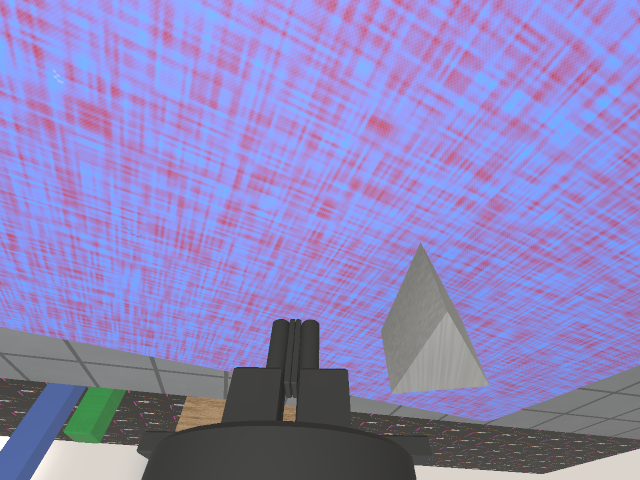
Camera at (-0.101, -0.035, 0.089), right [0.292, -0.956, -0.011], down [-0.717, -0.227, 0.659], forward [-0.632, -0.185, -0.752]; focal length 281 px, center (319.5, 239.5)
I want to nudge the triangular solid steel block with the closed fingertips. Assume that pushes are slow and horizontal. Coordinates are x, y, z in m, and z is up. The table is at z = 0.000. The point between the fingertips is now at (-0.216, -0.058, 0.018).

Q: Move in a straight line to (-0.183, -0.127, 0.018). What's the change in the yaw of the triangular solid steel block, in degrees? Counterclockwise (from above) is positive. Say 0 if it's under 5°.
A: -56

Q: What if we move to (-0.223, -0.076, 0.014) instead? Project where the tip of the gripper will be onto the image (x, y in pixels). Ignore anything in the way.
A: (328, 332)

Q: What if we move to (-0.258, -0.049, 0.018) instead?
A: (261, 364)

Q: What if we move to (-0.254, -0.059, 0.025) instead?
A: (279, 377)

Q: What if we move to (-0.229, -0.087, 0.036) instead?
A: (348, 388)

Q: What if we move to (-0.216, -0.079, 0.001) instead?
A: (337, 305)
